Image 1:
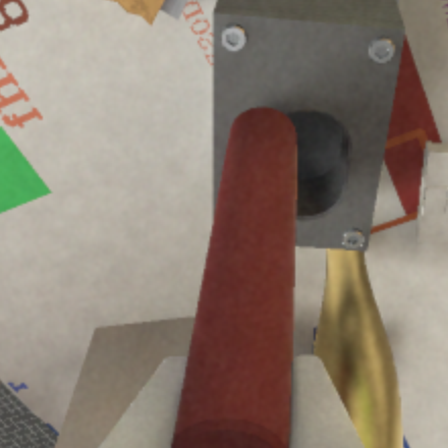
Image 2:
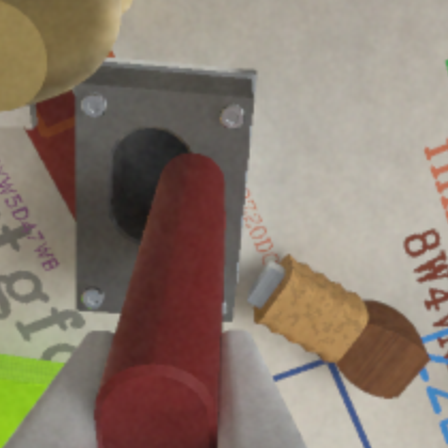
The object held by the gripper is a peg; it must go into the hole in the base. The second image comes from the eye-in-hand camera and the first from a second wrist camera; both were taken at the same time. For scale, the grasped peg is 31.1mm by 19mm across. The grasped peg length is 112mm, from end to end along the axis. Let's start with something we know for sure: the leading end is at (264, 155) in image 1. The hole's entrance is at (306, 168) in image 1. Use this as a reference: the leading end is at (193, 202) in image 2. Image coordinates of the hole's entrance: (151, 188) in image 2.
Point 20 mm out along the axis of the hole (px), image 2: (143, 212)
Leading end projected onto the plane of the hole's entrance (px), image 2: (193, 202)

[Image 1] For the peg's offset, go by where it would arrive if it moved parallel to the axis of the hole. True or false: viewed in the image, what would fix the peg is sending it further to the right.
True
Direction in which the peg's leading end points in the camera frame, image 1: [0.00, -0.63, 0.78]

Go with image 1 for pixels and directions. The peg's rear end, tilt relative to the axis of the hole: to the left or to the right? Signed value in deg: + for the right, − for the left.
-0.2

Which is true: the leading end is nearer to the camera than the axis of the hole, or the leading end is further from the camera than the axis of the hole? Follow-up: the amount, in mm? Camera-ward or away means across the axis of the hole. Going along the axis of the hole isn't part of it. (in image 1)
Nearer, 3.7 mm

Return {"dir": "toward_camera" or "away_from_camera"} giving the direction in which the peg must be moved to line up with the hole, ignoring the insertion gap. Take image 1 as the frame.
{"dir": "away_from_camera"}
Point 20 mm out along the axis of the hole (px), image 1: (306, 205)

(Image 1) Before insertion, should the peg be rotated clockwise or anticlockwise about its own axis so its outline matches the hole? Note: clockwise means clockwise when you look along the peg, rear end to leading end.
Clockwise
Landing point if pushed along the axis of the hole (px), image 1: (264, 154)
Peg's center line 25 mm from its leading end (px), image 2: (188, 235)
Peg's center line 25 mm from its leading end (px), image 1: (259, 201)
